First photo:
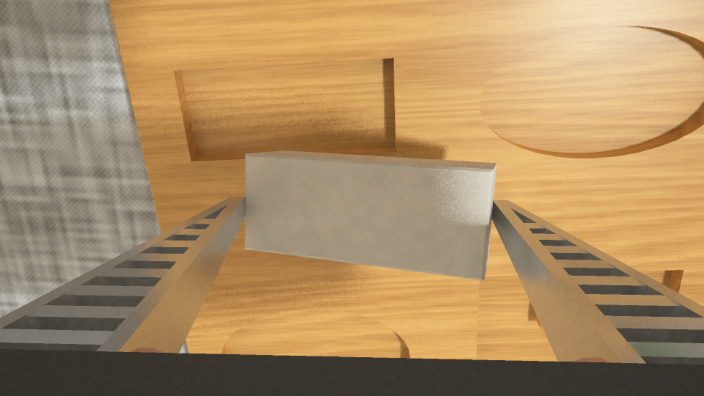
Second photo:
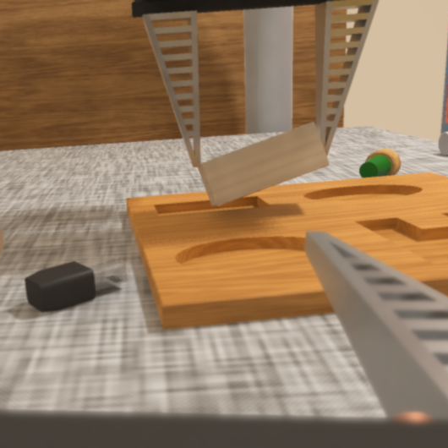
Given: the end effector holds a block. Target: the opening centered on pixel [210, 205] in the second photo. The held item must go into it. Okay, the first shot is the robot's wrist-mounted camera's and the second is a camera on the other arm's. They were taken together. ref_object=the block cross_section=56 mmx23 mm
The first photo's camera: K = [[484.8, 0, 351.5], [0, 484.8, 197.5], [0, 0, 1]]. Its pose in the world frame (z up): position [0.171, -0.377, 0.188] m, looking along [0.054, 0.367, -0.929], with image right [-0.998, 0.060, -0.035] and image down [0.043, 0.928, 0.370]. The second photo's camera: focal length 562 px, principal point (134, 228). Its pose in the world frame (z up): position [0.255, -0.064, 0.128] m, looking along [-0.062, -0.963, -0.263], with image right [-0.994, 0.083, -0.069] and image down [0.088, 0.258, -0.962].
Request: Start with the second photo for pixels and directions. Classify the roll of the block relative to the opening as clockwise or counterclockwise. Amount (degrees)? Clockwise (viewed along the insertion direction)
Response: Clockwise, 3 deg
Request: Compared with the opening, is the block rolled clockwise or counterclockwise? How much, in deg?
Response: Clockwise, 3 deg
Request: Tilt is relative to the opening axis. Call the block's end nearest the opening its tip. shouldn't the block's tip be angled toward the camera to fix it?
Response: no
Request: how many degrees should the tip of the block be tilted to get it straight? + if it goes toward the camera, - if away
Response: -10°
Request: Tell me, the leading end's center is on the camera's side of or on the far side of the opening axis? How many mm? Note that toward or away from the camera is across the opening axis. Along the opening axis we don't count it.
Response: Camera's side, 15.1 mm
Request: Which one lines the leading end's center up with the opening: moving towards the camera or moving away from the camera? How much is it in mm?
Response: Away, 15.1 mm
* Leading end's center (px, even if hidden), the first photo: (381, 200)
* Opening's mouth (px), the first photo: (287, 112)
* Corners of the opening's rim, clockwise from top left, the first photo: (173, 70), (393, 57), (396, 151), (190, 161)
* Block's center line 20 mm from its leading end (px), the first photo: (359, 212)
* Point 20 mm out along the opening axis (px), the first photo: (273, 129)
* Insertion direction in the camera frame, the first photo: [0.03, -0.37, 0.93]
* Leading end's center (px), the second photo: (268, 186)
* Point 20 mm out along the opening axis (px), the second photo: (209, 168)
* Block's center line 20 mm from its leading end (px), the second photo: (254, 148)
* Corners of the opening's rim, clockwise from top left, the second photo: (153, 205), (257, 196), (271, 206), (159, 215)
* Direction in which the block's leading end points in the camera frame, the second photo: [0.35, 0.94, 0.03]
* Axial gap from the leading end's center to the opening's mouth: 12.2 mm
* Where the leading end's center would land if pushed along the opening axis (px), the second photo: (268, 210)
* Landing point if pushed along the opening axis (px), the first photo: (380, 184)
